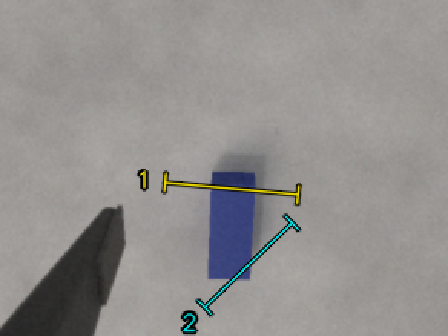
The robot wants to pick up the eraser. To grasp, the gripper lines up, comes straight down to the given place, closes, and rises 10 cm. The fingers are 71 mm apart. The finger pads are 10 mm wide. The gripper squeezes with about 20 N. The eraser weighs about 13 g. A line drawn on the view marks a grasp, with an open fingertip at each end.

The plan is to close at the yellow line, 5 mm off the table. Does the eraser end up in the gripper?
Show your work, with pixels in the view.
Open fingertips: (165, 182) and (298, 194)
Way in: clear.
The fingers overlap it by 8 mm from their tips.
Width at the pads: 23 mm
Once gripped, the pads press on it about 5° from head-on.
Weight: about 13 g
Center of mass: (231, 225), 22 mm horizontally from the middle of where it's gripped
The pads can hold that.
Answer: Yes.
